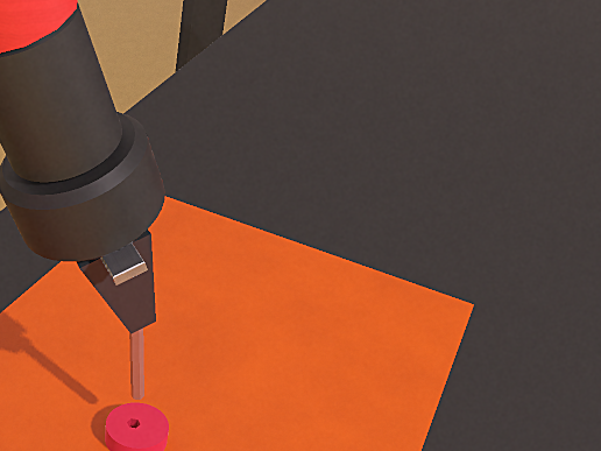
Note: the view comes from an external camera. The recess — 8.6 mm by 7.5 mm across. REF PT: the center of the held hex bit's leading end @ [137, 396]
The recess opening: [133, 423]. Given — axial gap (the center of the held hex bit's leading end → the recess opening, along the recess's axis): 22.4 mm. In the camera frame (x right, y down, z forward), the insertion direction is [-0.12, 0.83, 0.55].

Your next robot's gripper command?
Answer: Swing the held hex bit's tail end 6° right, pivoting on its tip. Shift the held hex bit 0.7 mm left and 0.6 mm toward the camera. Then slide it straight in.

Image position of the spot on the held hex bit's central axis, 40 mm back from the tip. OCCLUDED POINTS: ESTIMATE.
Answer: [136, 344]

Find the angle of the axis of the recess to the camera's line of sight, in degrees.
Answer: 45°

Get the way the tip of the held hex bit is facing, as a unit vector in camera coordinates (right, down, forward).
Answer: [-0.02, 0.83, 0.55]

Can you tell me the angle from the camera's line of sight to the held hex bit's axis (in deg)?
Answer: 47°

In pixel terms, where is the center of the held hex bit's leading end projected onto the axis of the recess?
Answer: [136, 396]

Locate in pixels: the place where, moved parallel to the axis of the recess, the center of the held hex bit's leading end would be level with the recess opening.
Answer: [134, 422]

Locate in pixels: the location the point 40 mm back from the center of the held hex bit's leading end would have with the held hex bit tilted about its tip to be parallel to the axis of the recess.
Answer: [143, 345]
